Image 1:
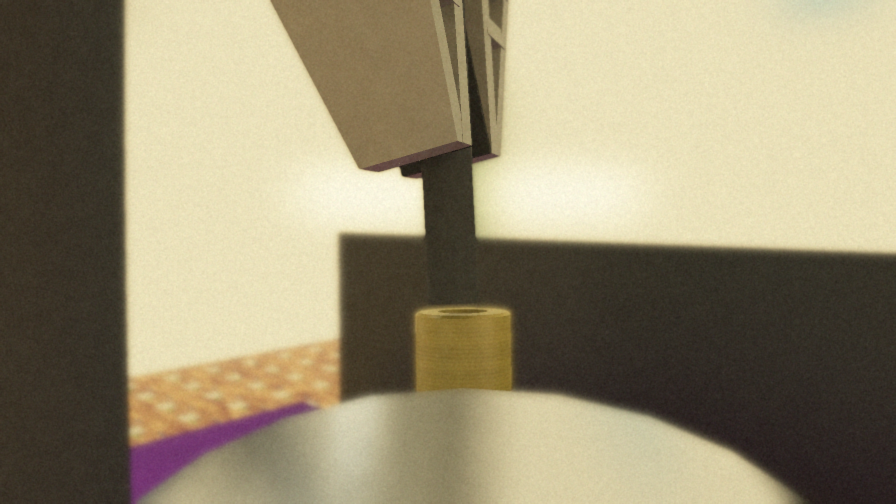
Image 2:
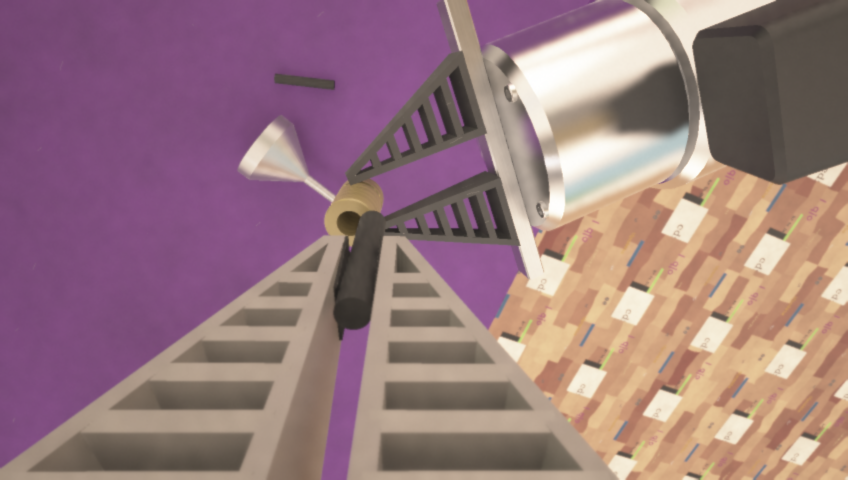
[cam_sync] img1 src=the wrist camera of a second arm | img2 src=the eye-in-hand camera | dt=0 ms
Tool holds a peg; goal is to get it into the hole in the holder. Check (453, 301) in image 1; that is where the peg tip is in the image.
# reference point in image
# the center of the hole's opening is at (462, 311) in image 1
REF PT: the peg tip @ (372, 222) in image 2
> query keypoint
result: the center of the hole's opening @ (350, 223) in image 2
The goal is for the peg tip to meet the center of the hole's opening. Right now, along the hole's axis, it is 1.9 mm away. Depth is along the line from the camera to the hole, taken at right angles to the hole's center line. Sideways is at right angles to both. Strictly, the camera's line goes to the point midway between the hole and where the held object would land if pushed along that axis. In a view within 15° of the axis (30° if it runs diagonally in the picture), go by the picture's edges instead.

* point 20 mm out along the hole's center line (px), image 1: (460, 174)
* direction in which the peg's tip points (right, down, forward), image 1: [0.05, 1.00, 0.01]
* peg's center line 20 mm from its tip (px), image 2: (365, 256)
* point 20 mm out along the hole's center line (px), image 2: (336, 254)
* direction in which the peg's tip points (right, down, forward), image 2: [-0.02, -0.41, 0.91]
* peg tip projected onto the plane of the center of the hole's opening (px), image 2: (373, 220)
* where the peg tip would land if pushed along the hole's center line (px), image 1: (453, 315)
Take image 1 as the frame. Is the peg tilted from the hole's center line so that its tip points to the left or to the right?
right
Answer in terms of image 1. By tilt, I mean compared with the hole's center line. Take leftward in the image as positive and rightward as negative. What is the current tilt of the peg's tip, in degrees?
-2°
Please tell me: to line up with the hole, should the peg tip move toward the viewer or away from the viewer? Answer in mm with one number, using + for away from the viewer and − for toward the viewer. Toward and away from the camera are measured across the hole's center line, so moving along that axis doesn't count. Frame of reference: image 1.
6.4
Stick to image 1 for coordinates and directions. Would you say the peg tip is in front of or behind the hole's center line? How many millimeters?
6.4 mm in front
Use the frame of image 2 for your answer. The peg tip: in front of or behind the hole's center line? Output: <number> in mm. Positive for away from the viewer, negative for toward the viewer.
-3.4
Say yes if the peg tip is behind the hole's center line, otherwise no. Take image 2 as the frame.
no
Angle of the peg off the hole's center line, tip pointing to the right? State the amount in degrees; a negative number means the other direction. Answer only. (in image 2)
-2
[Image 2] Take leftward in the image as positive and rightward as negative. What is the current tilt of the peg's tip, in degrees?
2°
